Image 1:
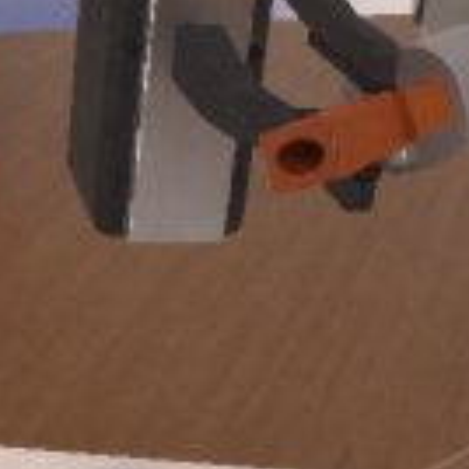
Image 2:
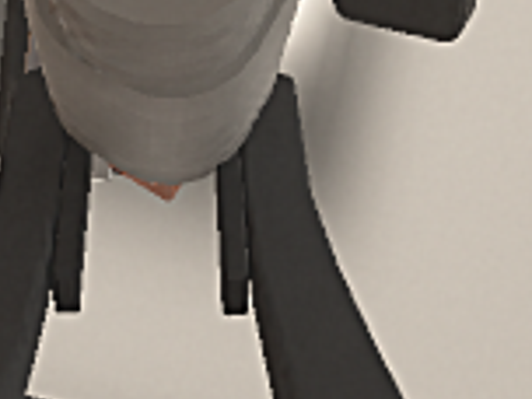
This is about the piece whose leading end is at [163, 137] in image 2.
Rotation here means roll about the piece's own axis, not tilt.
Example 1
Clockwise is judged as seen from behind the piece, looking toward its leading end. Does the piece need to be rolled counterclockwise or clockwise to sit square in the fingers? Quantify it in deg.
30° counterclockwise

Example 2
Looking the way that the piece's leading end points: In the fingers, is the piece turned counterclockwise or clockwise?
clockwise

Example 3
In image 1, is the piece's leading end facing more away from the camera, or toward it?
toward
